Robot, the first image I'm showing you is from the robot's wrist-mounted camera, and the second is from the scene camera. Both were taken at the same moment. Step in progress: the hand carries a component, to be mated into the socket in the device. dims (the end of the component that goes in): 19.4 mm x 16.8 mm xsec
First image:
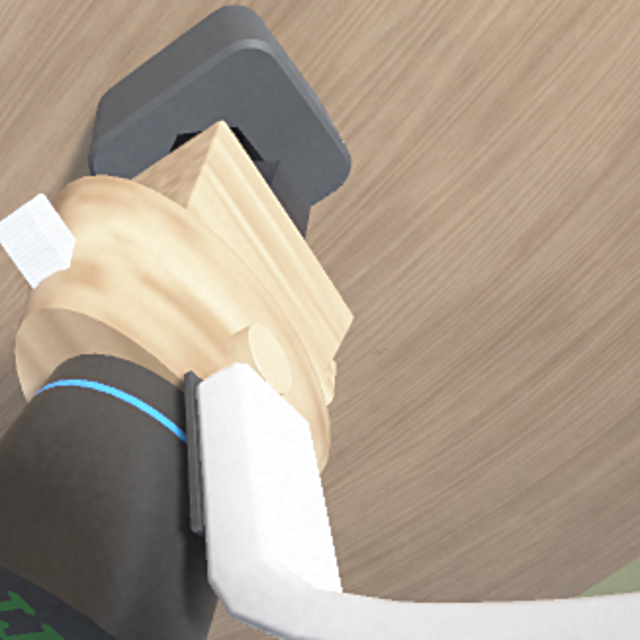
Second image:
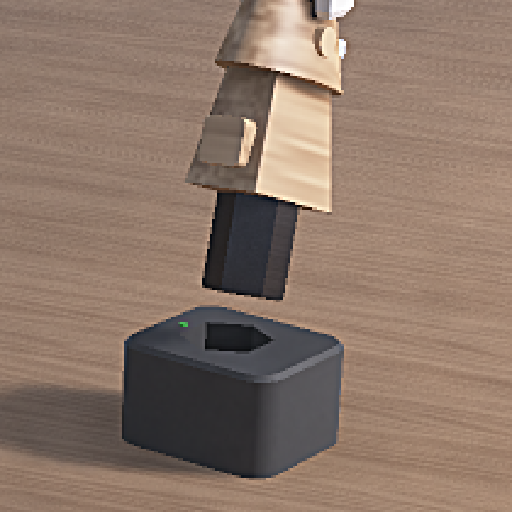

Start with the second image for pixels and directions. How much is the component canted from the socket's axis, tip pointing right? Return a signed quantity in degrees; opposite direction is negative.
-6.7
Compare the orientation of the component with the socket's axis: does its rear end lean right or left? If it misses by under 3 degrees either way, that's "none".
Right
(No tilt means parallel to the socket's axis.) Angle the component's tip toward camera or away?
away
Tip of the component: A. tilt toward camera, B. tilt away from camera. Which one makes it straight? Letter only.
B
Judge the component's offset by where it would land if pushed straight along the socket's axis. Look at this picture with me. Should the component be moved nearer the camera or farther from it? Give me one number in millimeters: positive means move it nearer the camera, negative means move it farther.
-6.1 mm
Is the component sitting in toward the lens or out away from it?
in
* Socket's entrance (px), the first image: (212, 175)
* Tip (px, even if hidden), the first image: (256, 206)
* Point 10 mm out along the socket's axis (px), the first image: (217, 202)
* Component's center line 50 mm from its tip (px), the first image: (193, 350)
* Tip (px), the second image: (242, 294)
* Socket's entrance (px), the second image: (226, 337)
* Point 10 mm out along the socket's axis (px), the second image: (228, 297)
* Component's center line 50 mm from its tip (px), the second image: (278, 82)
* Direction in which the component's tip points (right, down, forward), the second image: [-0.17, 0.98, 0.04]
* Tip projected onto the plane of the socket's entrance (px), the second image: (239, 346)
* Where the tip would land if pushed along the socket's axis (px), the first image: (247, 170)
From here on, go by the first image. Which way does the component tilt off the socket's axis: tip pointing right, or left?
Right
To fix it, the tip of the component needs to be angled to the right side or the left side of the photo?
It needs to be angled to the left side.
